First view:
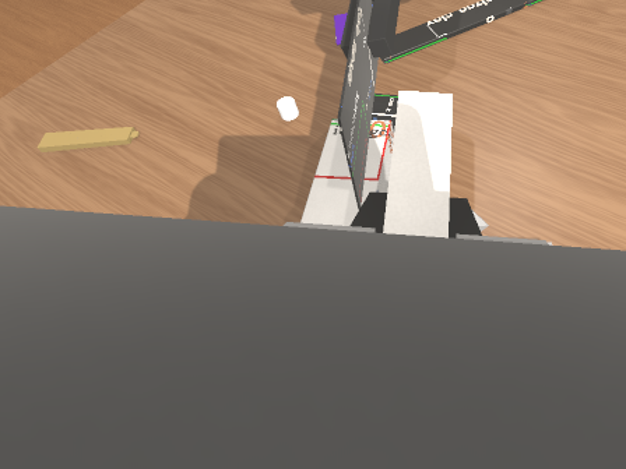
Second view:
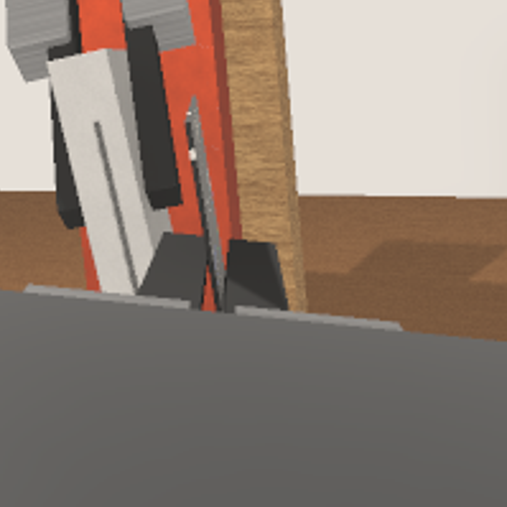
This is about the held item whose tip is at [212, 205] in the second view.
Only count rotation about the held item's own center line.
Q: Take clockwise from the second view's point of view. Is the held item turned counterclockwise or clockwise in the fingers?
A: counterclockwise
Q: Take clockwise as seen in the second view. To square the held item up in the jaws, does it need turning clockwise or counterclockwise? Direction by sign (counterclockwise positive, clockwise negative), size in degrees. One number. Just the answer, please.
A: -14.9
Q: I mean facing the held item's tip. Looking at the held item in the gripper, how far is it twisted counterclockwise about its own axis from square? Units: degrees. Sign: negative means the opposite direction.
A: -14.9
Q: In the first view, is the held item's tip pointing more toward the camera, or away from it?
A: toward
